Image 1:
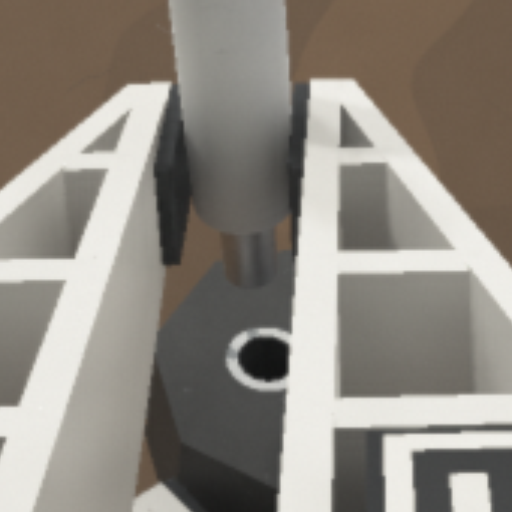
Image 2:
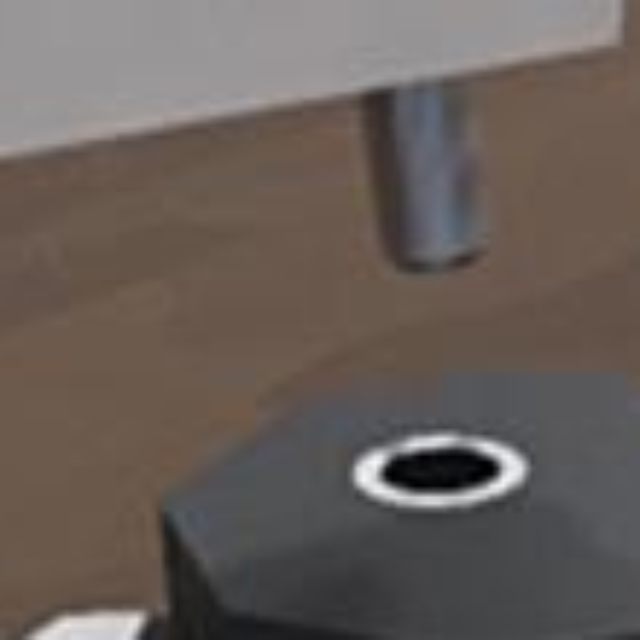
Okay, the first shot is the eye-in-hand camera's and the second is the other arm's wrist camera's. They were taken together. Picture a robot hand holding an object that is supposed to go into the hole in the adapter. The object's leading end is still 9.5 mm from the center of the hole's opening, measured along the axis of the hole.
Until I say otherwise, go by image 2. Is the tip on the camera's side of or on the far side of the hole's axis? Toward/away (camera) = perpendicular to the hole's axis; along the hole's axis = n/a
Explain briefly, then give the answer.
Image 2: tip at [439, 262], hole at [440, 471]
Image 1: tip at [251, 274], hole at [267, 358]
Let g be the gap along the axis, d the offset away from image 2's camera, and s the offset to the right in image 2
s ≈ 0.4 mm
In image 2 it looks 10.2 mm out along the axis: 0.92 g + 0.4 d = 10.2
In image 1 it looks -2.7 mm across the axis (right is positive): -0.77 d + 0.64 s = -2.7
Solving: g = 9.4 mm, d = 3.8 mm
Answer: Far side
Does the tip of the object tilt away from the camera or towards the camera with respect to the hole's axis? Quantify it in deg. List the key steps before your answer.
If it were straight, the object would be seen about 70° from end-on
It's seen about 76° from end-on
Its rear end leans 76 - 70 = 6° away from the camera, so its tip points towards the camera
Answer: 6° towards
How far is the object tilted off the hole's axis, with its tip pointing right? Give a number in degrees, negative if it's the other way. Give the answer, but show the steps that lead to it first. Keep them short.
Tip at [439, 262]
10 mm back along its center line: [409, 60]
If it were straight, that would be at [429, 64]
The difference has a component of 20.2 px left
At about 20.97 px/mm, that's 20.2 / 20.97 = 1.0 mm
Its rear end leans asin(1.0 / 10) = 6° that way, so its tip points right
Answer: 6
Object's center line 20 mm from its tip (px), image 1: [238, 128]
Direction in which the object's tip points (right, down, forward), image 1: [-0.01, 0.75, 0.67]
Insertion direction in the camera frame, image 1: [-0.15, 0.74, 0.65]
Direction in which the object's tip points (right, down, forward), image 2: [0.11, 0.92, 0.37]
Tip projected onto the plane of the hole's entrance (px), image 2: [447, 440]
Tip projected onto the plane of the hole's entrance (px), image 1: [244, 335]
